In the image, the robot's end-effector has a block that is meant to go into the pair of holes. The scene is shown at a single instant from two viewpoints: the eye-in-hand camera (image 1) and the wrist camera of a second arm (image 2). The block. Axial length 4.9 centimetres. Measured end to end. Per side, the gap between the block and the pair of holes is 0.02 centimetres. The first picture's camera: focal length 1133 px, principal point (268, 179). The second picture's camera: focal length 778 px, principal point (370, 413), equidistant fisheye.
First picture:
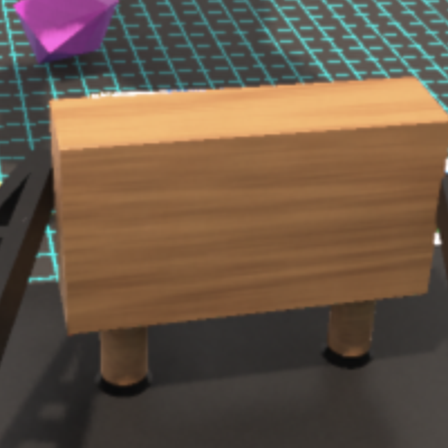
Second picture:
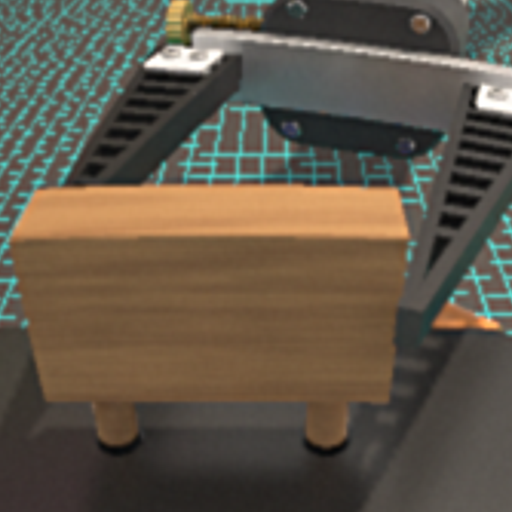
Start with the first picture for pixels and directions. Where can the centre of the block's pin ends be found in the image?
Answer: (239, 358)
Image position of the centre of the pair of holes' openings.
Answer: (238, 364)
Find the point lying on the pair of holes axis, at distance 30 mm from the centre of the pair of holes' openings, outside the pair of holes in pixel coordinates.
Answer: (247, 220)
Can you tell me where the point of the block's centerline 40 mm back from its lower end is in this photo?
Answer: (249, 159)
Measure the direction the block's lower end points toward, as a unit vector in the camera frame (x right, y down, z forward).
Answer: [-0.05, 0.87, 0.50]
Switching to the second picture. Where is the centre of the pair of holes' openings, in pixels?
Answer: (221, 438)
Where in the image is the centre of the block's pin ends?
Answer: (221, 432)
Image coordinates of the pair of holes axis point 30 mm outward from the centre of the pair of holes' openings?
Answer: (212, 314)
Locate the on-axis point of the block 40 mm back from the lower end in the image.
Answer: (210, 256)
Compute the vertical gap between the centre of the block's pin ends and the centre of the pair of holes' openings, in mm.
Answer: 2 mm
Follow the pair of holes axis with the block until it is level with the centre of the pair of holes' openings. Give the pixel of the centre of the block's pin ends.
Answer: (221, 438)
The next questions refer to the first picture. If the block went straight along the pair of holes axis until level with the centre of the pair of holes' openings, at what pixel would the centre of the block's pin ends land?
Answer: (238, 365)
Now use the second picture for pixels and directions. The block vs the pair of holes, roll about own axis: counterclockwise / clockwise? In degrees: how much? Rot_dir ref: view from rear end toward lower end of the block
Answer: 0.0°
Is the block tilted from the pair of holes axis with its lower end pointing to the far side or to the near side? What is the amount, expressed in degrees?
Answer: 0.0°
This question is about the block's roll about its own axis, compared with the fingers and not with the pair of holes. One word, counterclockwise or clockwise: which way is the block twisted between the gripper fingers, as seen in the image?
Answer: counterclockwise
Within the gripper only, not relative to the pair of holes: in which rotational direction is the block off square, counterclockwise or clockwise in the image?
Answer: Counterclockwise
